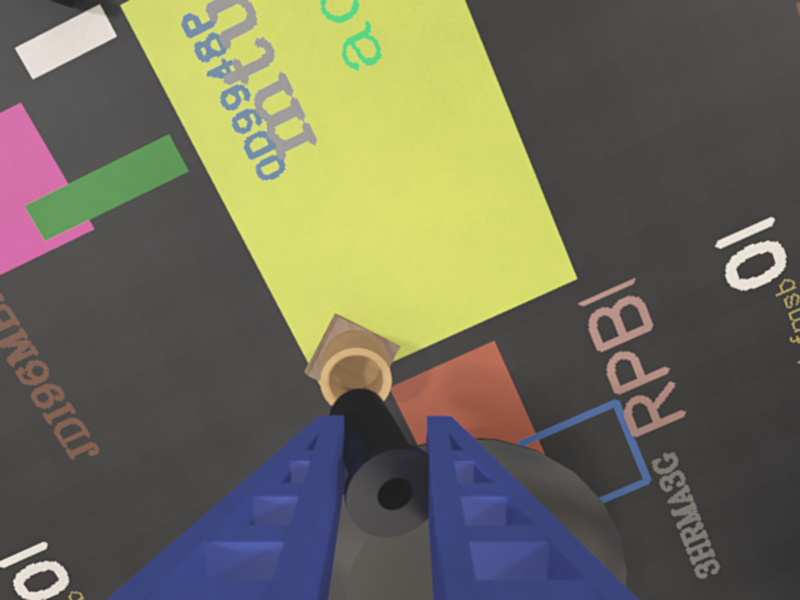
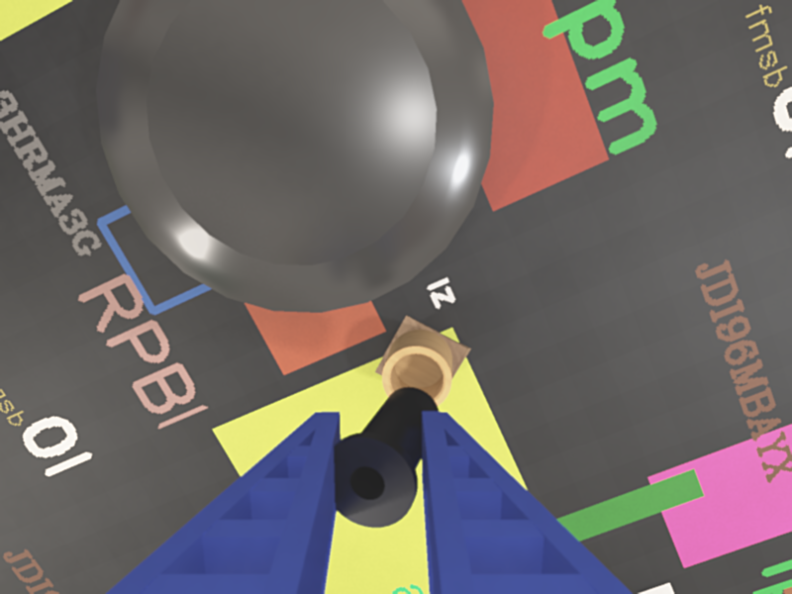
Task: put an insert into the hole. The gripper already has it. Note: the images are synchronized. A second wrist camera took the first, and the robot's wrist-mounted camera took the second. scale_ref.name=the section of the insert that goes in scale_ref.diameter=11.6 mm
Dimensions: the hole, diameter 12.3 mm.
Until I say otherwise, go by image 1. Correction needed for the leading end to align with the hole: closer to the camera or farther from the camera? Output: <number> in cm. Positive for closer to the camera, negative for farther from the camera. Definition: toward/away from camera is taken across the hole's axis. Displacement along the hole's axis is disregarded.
-0.03
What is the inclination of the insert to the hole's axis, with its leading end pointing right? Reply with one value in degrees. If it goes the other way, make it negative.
-10
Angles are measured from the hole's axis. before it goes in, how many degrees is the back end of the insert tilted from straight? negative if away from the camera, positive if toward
-2°
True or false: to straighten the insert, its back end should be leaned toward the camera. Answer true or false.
true
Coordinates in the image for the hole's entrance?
[356, 381]
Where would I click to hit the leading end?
[357, 415]
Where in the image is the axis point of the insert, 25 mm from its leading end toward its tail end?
[389, 483]
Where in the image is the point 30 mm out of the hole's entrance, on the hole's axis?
[360, 445]
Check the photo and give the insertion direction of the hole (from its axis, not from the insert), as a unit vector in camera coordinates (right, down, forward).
[-0.10, -0.27, 0.96]
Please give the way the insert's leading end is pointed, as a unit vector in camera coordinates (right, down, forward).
[-0.27, -0.28, 0.92]
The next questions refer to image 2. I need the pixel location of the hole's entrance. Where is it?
[416, 379]
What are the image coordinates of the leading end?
[411, 414]
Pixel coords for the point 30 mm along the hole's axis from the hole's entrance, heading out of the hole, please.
[405, 440]
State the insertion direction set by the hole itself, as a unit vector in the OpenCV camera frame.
[0.10, -0.25, 0.96]
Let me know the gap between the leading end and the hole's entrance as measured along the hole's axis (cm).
1.81 cm
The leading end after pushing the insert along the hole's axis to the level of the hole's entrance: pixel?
[417, 380]
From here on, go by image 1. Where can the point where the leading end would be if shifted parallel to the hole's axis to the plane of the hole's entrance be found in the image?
[355, 380]
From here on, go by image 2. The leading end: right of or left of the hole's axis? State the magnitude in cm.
right, 0.02 cm
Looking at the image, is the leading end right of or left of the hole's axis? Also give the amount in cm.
right, 0.02 cm
